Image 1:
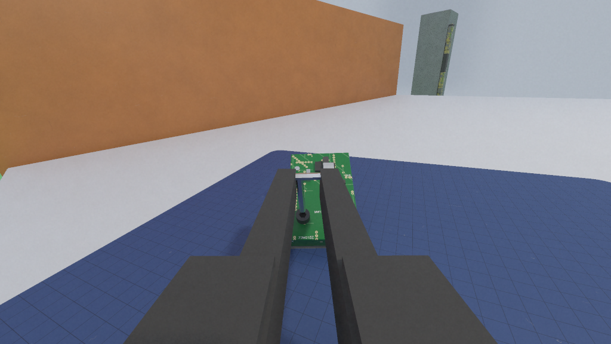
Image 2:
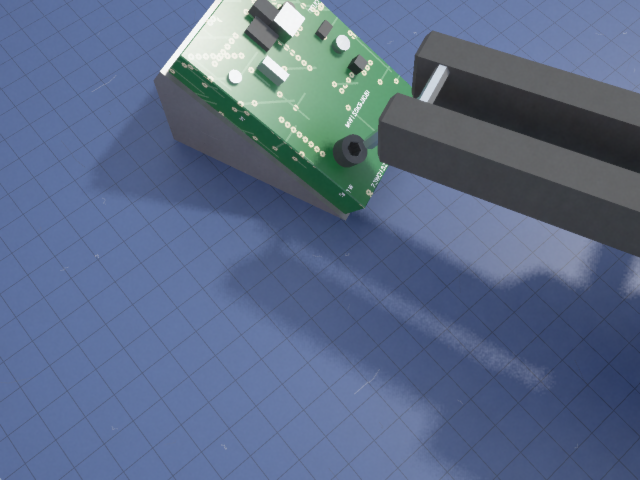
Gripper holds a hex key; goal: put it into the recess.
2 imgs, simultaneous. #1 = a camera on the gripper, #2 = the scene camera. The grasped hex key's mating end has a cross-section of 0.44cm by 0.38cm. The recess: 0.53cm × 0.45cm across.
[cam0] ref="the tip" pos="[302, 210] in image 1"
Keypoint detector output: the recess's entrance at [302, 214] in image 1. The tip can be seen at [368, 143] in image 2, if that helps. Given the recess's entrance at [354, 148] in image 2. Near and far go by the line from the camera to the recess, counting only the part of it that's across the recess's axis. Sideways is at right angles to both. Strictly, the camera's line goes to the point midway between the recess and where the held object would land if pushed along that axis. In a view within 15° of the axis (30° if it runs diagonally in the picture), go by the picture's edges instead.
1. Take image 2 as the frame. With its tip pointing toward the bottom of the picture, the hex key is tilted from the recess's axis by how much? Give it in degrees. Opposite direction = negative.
6
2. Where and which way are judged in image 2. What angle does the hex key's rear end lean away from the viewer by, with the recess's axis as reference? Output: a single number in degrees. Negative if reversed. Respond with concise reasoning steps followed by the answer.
Tip at [368, 143]
30 mm back along its center line: [415, 109]
If it were straight, that would be at [425, 117]
The difference has a component of 5.2 px toward the viewer
At about 2.69 px/mm, that's 5.2 / 2.69 = 1.9 mm
Its rear end leans asin(1.9 / 30) = 4° that way, so its tip points away from the viewer
Answer: -4
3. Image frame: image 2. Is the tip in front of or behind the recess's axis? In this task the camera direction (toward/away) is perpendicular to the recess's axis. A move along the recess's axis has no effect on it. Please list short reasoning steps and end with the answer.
Image 2: tip at [368, 143], recess at [354, 148]
Image 1: tip at [302, 210], recess at [302, 214]
Let g be the gap along the axis, d the offset away from image 2's camera, and s the offset downward in image 2
s ≈ 0.4 mm
In image 2 it looks 4.8 mm out along the axis: 0.57 g + 0.82 d = 4.8
In image 1 it looks 2.5 mm out along the axis: 0.43 g - 0.55 d - 0.72 s = 2.5
Solving: g = 7.4 mm, d = 0.7 mm
Answer: Behind
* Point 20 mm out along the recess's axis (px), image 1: [300, 201]
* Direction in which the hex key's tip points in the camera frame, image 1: [0.05, 0.68, 0.73]
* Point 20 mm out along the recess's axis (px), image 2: [388, 133]
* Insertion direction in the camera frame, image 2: [-0.48, 0.12, 0.87]
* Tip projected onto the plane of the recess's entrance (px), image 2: [356, 149]
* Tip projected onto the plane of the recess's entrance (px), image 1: [303, 215]
